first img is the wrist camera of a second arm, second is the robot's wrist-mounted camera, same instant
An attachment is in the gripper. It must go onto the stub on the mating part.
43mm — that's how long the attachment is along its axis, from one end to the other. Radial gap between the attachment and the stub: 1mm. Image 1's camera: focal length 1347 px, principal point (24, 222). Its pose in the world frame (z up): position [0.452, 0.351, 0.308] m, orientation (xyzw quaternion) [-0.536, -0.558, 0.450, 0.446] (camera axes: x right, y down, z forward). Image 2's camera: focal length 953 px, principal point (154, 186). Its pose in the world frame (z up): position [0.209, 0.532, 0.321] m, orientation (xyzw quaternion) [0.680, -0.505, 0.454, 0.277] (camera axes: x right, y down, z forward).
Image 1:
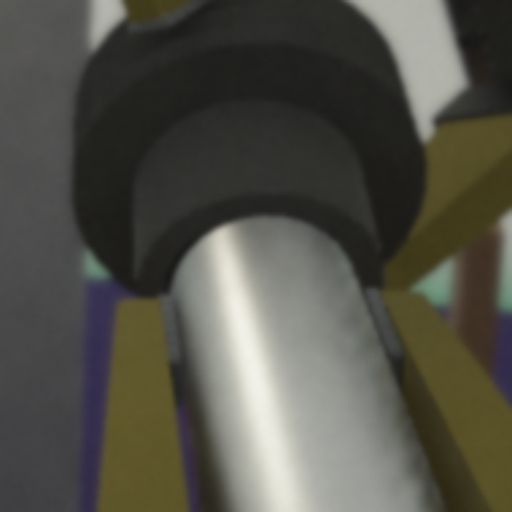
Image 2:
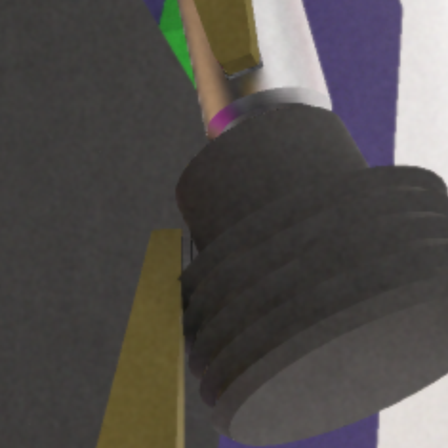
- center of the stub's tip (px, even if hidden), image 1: (260, 290)
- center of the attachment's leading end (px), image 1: (259, 288)
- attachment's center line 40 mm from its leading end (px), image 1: (237, 120)
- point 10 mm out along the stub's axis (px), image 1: (251, 254)
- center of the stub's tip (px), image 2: (271, 131)
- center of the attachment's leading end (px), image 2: (260, 166)
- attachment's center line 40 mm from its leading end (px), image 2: (359, 358)
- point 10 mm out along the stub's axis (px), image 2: (283, 178)
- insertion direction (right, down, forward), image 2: [-0.16, -0.88, 0.44]
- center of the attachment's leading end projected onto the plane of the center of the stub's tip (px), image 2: (252, 135)
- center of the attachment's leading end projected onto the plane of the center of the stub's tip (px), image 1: (265, 313)

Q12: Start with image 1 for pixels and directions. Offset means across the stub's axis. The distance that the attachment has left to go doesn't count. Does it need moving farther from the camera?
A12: No.

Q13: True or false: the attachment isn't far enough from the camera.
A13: False

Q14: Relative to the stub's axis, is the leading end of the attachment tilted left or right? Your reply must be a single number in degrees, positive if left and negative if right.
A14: +4

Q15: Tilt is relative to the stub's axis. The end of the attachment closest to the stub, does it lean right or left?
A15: It leans left.

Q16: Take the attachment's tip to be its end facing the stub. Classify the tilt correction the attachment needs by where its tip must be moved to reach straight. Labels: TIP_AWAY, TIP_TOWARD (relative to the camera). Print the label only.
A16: TIP_TOWARD
